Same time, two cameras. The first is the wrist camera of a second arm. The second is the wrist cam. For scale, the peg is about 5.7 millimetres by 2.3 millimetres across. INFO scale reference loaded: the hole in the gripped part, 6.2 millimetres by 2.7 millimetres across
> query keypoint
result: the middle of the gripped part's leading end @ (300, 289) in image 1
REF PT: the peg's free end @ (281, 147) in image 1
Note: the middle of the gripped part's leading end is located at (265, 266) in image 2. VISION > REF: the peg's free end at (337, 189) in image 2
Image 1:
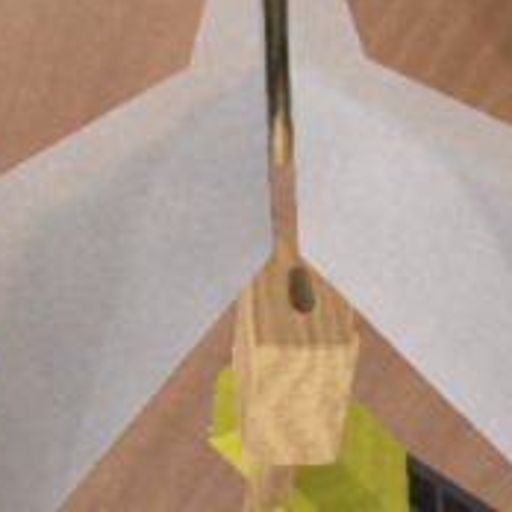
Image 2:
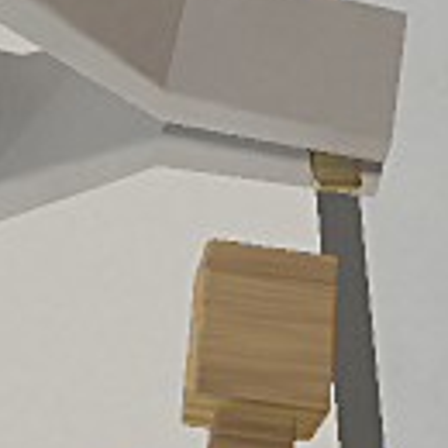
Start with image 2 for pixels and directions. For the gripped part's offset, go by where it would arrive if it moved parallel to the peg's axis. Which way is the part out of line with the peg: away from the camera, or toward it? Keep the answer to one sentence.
It is out of line toward the camera.

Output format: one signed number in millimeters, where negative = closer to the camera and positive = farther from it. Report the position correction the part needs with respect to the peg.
3.1

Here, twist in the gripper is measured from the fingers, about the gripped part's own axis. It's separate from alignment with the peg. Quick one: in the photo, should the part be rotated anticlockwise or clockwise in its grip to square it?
It should be rotated anticlockwise in its grip.

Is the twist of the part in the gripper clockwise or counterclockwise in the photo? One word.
clockwise

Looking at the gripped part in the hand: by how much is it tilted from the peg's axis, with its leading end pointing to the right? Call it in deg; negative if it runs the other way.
7.9

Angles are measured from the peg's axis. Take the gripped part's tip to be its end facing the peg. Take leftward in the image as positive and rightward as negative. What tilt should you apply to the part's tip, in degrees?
7.9°

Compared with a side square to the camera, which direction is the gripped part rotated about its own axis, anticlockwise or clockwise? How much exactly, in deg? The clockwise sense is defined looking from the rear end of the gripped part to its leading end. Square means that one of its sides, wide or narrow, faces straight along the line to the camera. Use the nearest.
clockwise, 8.7°

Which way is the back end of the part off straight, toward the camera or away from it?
Away from the camera, by 7.3°.

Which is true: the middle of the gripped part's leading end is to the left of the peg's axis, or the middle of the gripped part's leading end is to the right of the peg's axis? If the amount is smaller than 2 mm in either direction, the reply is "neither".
left

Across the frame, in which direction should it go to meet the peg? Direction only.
right
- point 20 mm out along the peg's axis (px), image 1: (286, 265)
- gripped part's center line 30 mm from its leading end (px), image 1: (270, 476)
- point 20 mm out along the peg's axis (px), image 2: (352, 339)
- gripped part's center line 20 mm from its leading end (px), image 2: (251, 440)
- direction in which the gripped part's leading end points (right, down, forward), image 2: [0.08, -0.91, 0.41]
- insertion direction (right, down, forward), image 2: [-0.05, -0.84, 0.53]
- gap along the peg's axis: 11.7 mm
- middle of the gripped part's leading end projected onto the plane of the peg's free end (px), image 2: (259, 180)
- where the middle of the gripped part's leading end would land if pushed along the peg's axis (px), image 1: (298, 216)
